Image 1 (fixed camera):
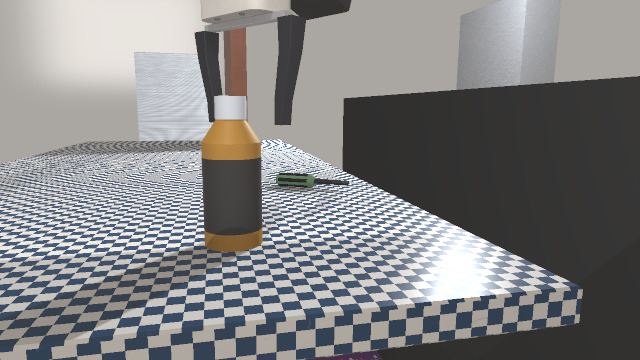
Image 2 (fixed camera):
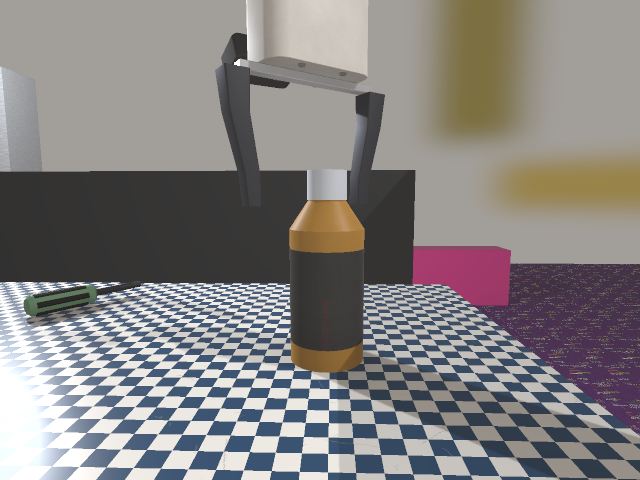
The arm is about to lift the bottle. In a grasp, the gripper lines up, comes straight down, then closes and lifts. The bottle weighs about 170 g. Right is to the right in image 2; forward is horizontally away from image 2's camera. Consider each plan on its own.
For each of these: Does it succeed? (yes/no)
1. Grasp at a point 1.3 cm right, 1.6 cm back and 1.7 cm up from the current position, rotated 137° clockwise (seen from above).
yes
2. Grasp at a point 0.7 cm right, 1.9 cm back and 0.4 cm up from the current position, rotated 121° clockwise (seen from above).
yes
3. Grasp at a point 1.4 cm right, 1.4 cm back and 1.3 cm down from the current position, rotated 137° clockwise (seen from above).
yes
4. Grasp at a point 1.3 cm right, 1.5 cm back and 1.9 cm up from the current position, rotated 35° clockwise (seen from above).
yes
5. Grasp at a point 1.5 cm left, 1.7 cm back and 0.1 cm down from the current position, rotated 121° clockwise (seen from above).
no
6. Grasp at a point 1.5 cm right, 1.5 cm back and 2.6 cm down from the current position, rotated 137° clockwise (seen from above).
yes
